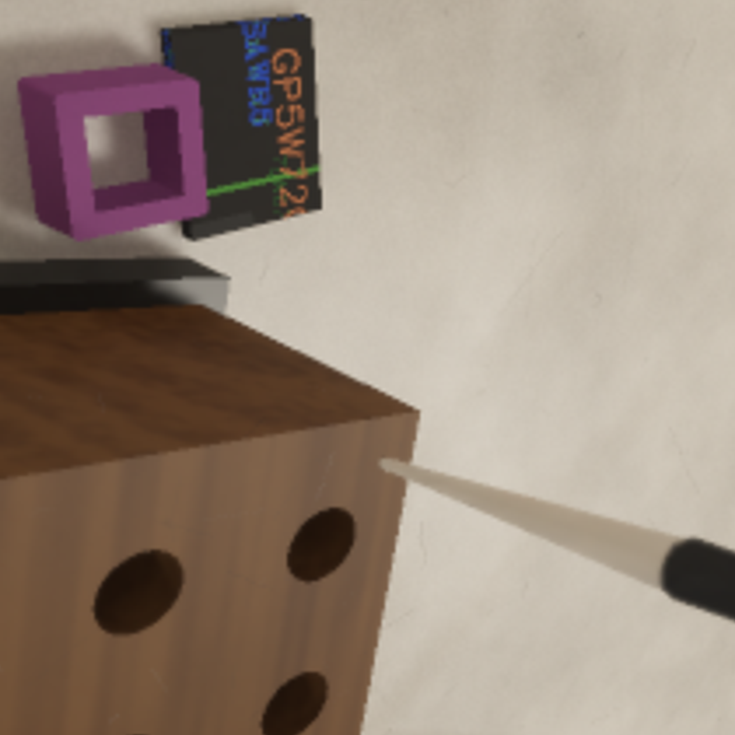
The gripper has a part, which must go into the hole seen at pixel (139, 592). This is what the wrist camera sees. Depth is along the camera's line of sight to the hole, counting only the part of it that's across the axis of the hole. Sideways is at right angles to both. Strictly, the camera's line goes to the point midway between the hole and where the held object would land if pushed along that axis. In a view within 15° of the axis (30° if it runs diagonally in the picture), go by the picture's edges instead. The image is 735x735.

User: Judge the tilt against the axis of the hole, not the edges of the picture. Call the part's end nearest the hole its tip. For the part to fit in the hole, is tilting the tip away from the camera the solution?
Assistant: No
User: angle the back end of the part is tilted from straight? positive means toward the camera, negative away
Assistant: +3.0°
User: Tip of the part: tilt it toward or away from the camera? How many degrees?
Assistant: Toward, 3.0°
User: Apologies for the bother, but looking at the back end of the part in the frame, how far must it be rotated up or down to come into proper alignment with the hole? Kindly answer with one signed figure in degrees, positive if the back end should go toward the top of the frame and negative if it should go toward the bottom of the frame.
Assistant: -5.9°
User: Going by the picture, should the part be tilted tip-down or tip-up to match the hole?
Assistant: tip-up
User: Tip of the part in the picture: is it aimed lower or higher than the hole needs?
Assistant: lower
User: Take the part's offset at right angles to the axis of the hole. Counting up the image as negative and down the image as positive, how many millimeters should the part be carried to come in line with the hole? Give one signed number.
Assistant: +26.6 mm
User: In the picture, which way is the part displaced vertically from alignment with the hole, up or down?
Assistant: Up
